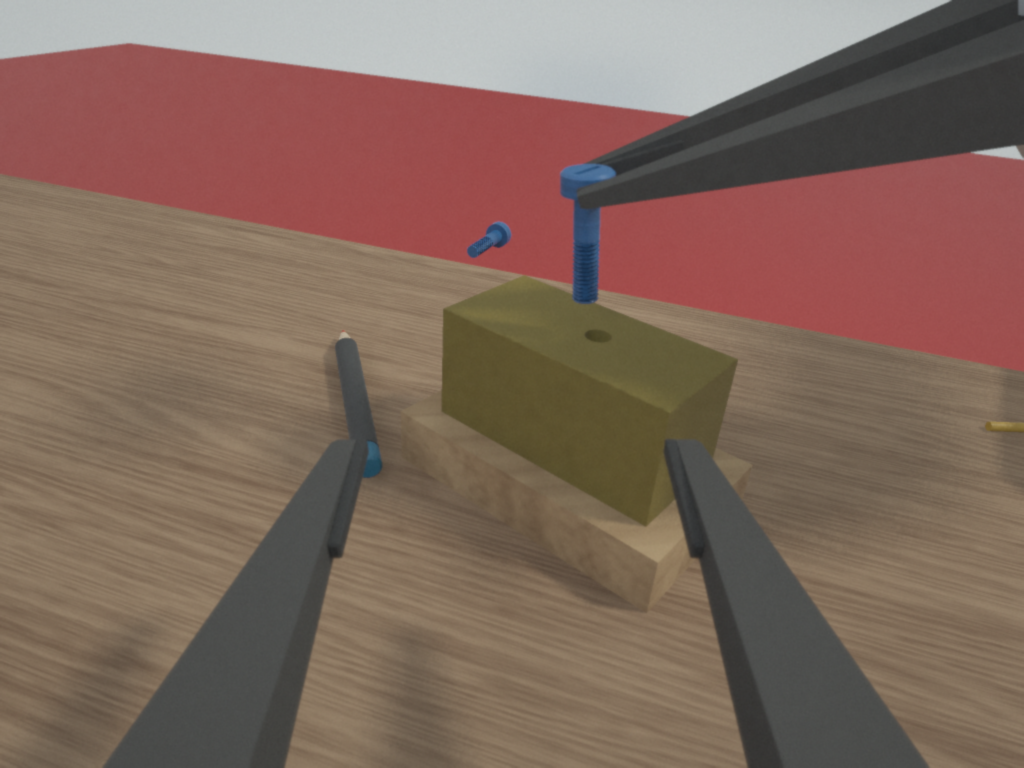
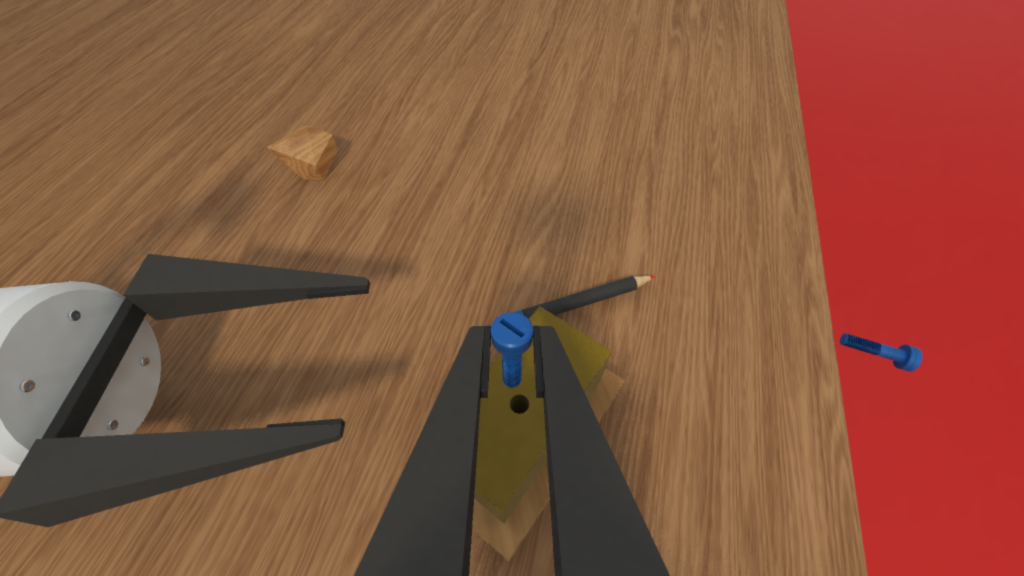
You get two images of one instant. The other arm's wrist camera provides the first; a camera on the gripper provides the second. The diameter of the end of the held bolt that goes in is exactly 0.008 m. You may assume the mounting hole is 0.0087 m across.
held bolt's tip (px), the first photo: (585, 299)
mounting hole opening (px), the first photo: (598, 335)
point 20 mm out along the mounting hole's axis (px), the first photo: (606, 277)
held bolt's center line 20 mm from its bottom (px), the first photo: (586, 235)
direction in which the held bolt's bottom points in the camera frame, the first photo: [0.03, 0.86, 0.50]
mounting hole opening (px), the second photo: (519, 404)
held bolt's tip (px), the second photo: (512, 379)
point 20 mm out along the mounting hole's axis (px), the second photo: (519, 387)
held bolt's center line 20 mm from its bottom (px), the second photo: (512, 355)
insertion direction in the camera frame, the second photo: [0.01, 0.56, 0.83]
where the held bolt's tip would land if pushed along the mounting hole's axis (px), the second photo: (512, 391)
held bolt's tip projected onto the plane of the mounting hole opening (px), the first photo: (580, 339)
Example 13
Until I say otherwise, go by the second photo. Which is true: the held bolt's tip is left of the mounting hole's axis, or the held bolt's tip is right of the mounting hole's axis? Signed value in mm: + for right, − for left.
-3.2
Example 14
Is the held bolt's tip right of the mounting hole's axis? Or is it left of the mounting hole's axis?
left
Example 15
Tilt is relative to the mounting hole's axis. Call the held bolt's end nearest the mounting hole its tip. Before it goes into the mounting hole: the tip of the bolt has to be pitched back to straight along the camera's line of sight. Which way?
Away from the lens
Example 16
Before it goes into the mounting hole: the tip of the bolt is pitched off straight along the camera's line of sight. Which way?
Toward the lens
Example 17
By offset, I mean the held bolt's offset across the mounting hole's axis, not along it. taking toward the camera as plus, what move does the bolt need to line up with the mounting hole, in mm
+5.8 mm
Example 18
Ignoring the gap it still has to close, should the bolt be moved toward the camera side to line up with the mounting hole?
Yes
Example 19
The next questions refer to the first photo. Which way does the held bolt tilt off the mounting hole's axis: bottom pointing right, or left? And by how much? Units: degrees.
5.5 deg right
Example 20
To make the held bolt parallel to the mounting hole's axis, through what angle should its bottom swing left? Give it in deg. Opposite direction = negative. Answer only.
5.5
